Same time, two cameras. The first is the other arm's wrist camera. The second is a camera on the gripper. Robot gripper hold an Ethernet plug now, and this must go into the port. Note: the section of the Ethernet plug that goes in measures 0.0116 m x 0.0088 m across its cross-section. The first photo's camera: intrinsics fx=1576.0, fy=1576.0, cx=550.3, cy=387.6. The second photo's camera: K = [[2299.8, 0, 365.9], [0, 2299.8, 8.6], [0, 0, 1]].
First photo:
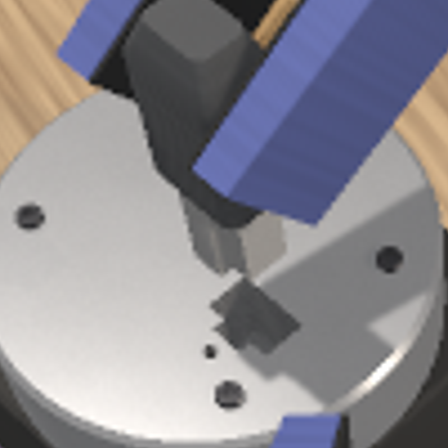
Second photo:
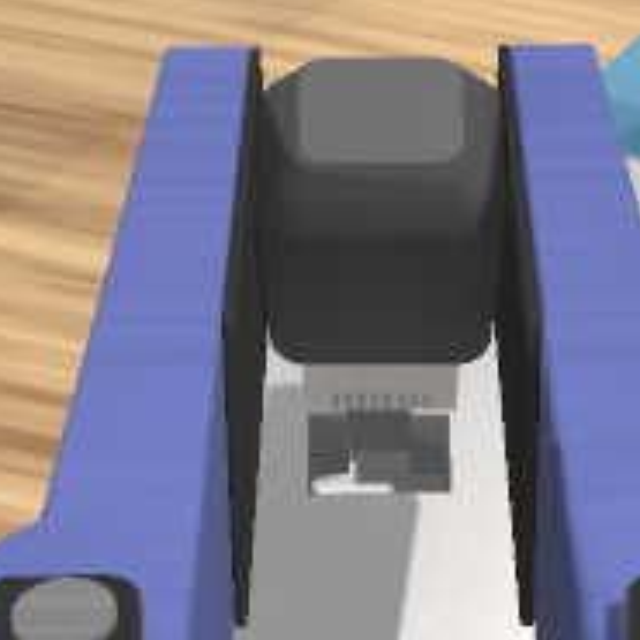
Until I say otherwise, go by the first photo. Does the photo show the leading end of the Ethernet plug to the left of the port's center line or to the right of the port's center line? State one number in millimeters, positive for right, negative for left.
0.0

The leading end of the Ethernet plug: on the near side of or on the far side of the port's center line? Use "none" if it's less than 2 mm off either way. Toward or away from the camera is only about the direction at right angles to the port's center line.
none

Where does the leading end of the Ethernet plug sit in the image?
(239, 243)

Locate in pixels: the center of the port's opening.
(255, 315)

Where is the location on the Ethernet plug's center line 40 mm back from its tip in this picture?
(195, 39)

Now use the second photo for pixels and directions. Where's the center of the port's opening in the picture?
(379, 453)

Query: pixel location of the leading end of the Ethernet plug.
(380, 371)

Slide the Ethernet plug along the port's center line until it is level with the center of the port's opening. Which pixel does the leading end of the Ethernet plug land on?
(381, 454)

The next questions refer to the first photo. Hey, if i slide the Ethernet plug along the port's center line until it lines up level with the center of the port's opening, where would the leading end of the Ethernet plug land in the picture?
(254, 314)

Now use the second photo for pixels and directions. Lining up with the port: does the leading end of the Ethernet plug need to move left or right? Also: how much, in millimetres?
left, 0.2 mm
